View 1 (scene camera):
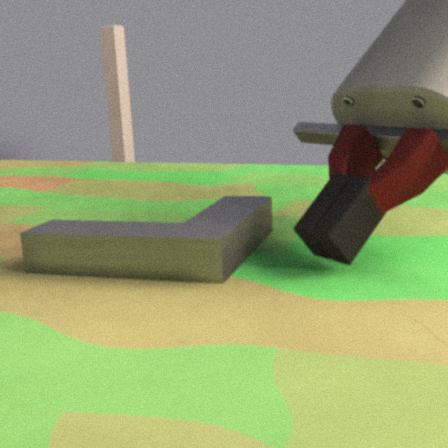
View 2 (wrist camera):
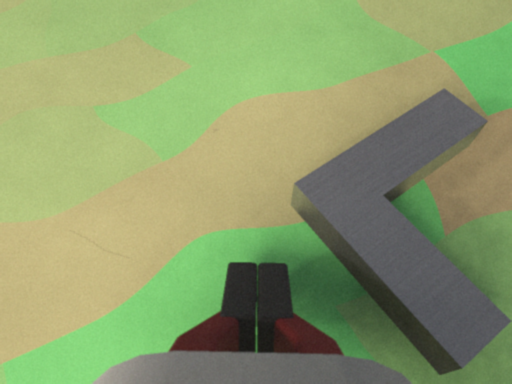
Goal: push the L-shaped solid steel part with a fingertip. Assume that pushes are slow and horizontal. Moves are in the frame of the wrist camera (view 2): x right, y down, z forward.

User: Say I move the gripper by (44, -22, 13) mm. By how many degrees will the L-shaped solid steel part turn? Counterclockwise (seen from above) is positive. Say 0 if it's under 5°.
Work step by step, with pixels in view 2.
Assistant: The push goes from (257, 284) to (375, 217).
In view 2, it goes mostly right.
The center of mass is at (396, 204).
The push's line passes through the center of mass.
Pushing right, through the center of mass, slides it with almost no turn.
Answer: 0
